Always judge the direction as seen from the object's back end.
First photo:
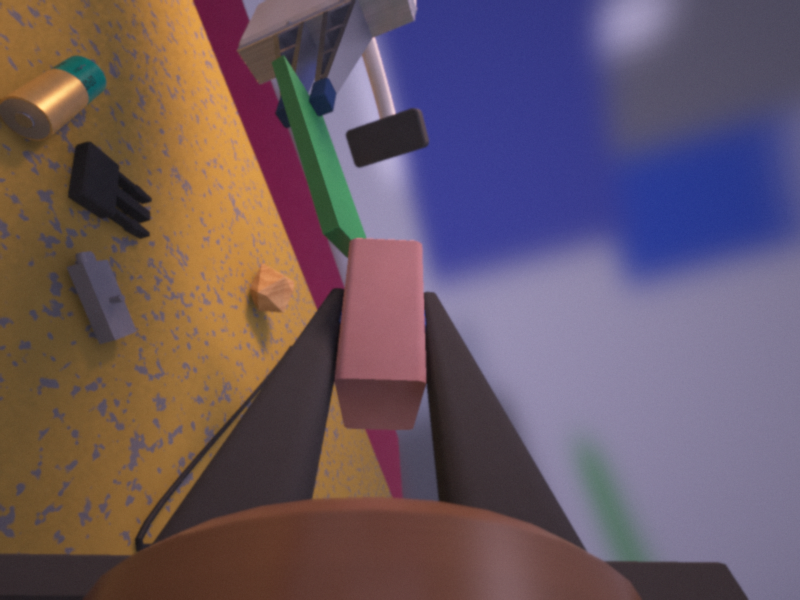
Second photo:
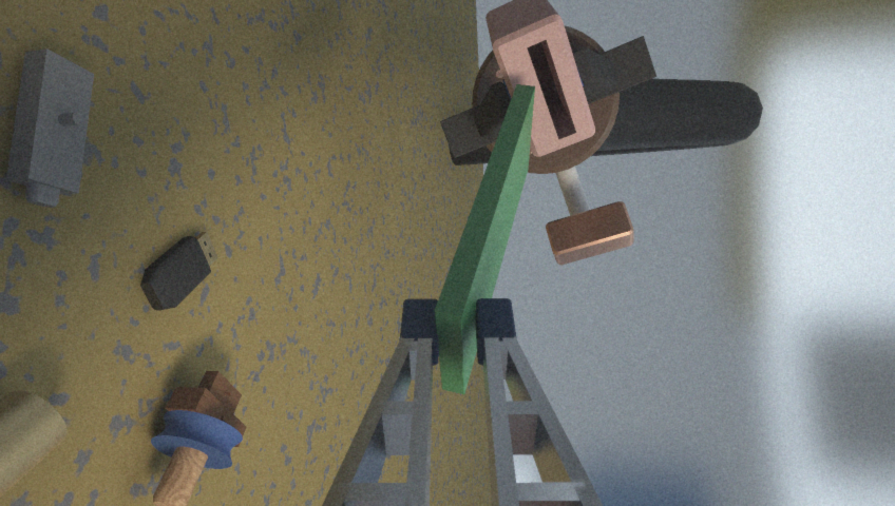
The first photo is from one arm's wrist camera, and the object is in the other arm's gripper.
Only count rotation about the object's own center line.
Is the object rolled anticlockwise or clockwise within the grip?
Anticlockwise
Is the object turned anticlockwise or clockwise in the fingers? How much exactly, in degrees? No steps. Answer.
Anticlockwise, 2.0°
